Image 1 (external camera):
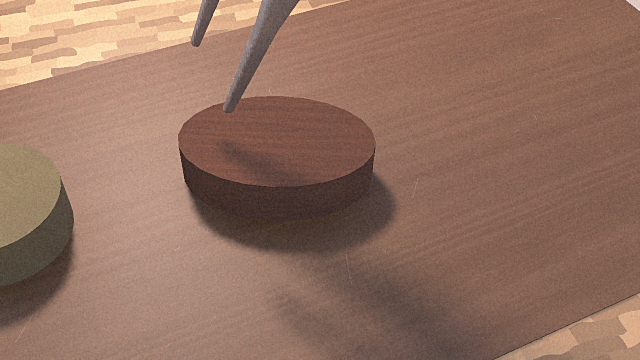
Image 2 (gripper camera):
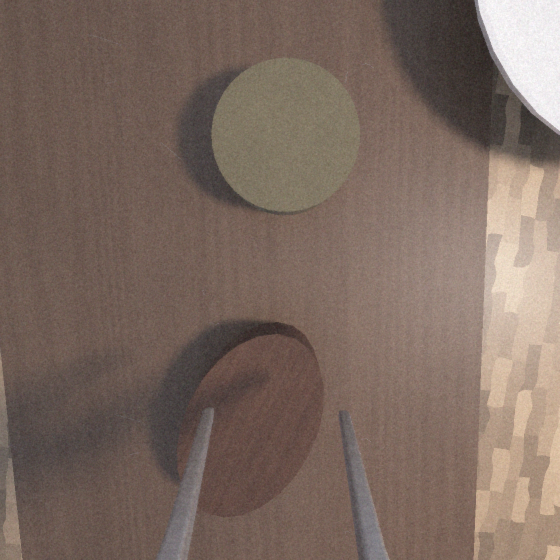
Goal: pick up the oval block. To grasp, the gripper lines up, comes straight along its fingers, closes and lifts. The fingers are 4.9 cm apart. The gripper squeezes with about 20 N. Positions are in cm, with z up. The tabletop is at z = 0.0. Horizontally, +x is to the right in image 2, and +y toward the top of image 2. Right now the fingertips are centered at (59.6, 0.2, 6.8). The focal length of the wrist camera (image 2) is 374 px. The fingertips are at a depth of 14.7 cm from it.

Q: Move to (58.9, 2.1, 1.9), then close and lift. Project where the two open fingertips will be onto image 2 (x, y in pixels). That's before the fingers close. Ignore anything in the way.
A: (214, 332) and (309, 334)

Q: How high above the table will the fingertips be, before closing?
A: 1.9 cm

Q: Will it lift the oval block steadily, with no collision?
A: No.

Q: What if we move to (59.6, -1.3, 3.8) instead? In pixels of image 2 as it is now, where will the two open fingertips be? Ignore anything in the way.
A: (225, 410) and (328, 413)

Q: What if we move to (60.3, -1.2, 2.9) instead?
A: (240, 401) and (338, 403)

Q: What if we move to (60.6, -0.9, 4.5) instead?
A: (245, 410) and (352, 413)
